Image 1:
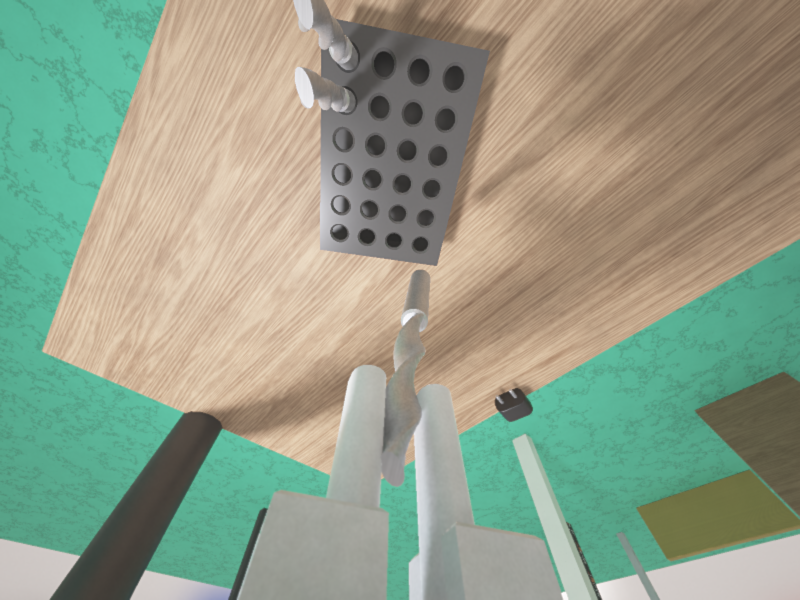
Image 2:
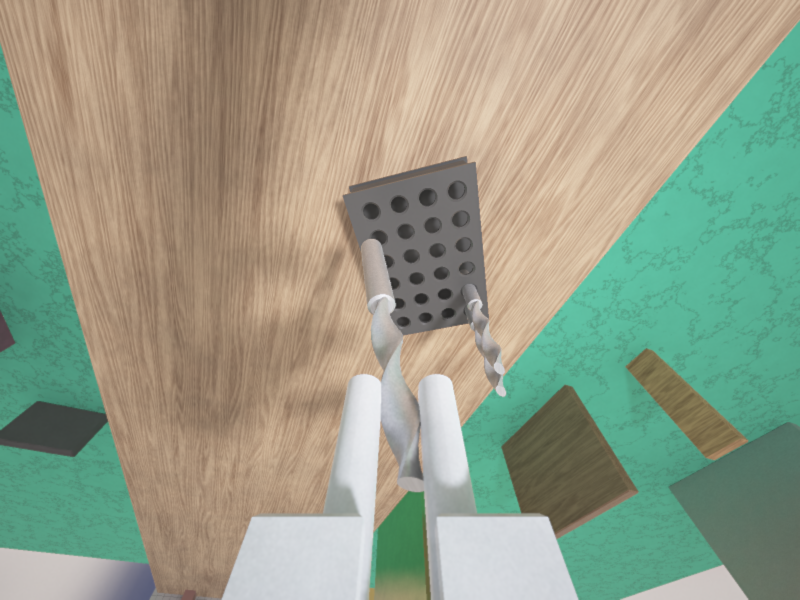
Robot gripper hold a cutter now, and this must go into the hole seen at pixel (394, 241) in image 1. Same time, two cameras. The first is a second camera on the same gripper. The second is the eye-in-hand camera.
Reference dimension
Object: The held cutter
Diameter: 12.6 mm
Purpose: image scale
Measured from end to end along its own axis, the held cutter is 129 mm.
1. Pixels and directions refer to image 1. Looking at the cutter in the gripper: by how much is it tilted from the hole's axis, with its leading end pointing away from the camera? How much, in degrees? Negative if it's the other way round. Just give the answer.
8

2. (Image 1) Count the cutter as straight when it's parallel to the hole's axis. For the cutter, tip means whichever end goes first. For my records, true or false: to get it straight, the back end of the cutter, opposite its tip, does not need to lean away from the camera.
False
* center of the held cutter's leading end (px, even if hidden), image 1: (420, 278)
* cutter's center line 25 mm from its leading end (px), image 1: (418, 293)
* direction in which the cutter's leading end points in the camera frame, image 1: [0.12, -0.42, 0.90]
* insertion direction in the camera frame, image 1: [0.00, -0.53, 0.84]
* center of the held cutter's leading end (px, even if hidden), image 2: (371, 247)
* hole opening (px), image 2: (398, 205)
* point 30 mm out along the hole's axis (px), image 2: (398, 217)
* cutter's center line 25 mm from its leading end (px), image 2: (375, 269)
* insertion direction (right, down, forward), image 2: [0.00, -0.55, 0.84]
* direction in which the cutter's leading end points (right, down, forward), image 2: [-0.16, -0.60, 0.78]
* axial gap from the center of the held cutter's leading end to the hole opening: 66.4 mm
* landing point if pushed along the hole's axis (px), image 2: (378, 214)
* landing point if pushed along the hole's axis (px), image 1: (415, 240)
